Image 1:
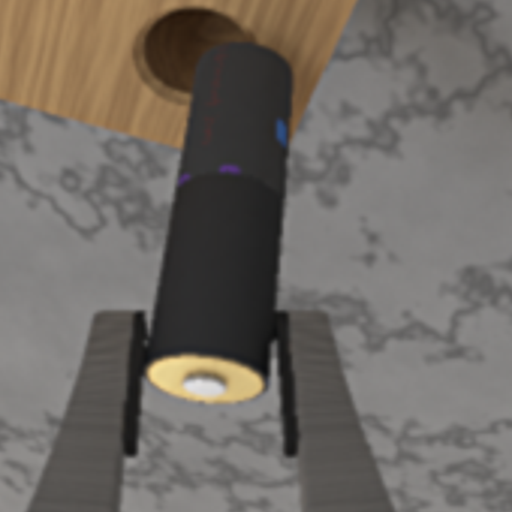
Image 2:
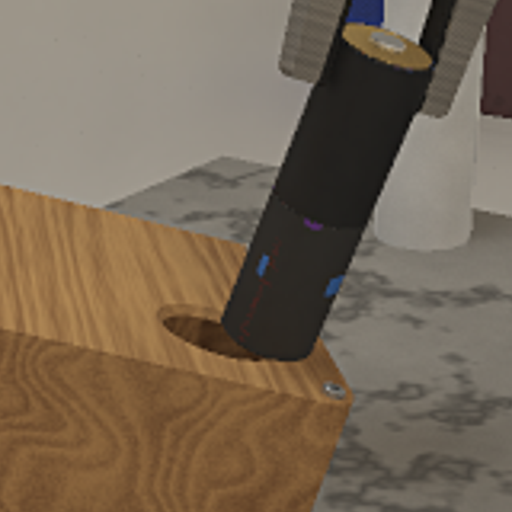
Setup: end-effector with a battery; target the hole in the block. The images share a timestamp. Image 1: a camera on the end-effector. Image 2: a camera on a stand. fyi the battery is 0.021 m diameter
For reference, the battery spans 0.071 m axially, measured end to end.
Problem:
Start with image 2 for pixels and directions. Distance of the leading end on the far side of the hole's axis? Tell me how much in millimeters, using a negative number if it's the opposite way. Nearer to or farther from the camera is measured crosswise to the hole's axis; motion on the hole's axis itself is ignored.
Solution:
3.6

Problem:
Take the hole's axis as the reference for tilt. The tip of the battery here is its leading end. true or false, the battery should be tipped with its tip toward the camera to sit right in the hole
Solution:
true

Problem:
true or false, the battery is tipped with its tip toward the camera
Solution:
false

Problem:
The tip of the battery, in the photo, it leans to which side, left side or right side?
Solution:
left

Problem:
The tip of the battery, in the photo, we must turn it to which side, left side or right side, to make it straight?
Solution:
right
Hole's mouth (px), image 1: [196, 58]
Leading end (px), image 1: [244, 75]
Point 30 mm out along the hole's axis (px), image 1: [185, 153]
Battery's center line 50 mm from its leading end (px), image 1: [219, 279]
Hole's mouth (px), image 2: [217, 331]
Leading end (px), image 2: [266, 334]
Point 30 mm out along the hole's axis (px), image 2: [261, 204]
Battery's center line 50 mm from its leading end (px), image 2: [349, 134]
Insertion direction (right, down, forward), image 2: [-0.28, 0.90, 0.33]
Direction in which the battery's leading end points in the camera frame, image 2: [-0.29, 0.83, 0.49]
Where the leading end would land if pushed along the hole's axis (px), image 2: [263, 341]
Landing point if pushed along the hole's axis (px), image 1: [245, 70]

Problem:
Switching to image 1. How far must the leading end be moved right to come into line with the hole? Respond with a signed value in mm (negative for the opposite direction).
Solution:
-10.7

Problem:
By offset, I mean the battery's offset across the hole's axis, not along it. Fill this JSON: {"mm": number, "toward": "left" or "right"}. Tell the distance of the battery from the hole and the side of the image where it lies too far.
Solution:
{"mm": 10.7, "toward": "right"}
